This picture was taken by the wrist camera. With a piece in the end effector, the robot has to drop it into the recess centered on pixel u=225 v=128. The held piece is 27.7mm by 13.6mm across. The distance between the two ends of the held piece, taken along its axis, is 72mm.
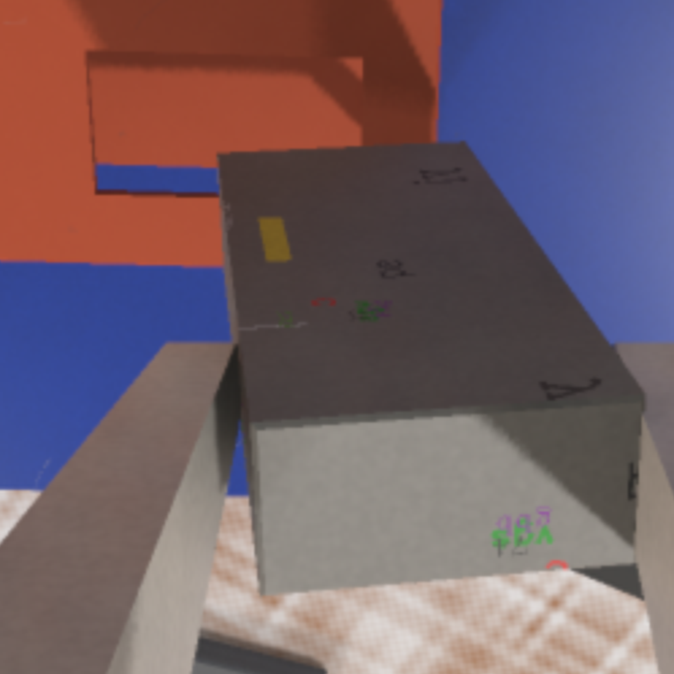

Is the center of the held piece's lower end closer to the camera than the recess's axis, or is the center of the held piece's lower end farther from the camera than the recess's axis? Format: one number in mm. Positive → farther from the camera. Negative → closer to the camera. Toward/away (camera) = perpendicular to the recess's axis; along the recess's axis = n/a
1.7
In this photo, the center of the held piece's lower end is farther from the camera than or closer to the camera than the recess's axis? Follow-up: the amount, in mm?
farther, 1.7 mm
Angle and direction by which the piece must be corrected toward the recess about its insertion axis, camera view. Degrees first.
1.8° clockwise
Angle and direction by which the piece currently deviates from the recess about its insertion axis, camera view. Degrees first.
1.8° counterclockwise
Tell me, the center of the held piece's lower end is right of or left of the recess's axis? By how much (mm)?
right, 15.1 mm
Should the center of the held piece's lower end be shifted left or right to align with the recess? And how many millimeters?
left, 15.1 mm
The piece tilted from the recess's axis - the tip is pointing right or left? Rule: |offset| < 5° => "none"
left
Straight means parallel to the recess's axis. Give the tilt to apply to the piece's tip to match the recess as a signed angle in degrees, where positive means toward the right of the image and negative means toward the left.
+7.5°
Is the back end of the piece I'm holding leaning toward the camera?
Yes.
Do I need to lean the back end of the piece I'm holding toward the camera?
No.
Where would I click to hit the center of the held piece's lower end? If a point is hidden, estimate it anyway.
(343, 204)
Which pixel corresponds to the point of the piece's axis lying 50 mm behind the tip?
(408, 378)
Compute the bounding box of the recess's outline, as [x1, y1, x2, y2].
[84, 49, 362, 202]
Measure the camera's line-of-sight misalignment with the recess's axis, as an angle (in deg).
20.6°
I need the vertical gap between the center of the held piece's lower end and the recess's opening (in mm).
10.3 mm
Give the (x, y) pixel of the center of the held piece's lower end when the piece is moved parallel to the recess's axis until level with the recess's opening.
(347, 172)
